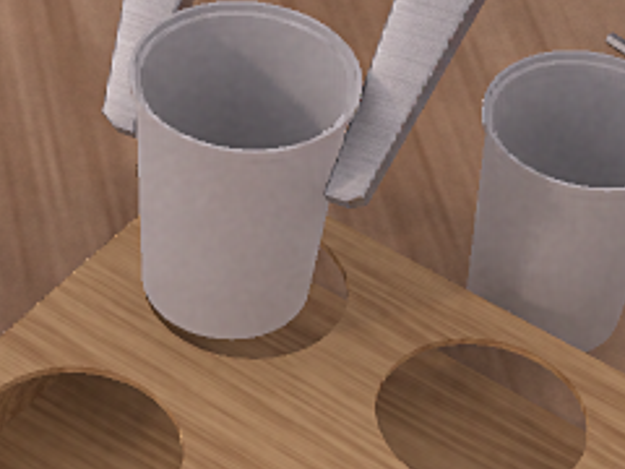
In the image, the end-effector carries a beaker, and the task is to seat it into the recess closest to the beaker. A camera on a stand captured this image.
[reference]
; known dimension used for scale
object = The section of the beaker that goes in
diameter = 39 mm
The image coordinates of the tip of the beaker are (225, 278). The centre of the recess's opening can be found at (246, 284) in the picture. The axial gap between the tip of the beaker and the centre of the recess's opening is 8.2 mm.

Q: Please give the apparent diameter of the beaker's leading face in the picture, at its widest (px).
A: 167 px
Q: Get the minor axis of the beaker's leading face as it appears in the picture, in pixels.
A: 117 px
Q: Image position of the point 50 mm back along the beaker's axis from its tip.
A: (242, 112)
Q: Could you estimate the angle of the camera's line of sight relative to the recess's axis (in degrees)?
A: 46°
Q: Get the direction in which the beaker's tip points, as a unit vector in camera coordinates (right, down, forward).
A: [-0.05, 0.64, 0.77]
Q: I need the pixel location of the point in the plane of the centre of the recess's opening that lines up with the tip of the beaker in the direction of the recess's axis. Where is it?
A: (223, 303)
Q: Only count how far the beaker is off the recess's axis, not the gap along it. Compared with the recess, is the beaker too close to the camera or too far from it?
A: Too close
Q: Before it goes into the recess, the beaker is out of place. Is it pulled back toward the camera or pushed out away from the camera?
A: Pulled back
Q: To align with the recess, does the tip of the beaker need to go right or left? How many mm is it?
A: Right, 4.9 mm
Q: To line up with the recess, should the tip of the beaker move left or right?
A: Right
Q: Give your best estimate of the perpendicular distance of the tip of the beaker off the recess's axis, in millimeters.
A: 8.7 mm
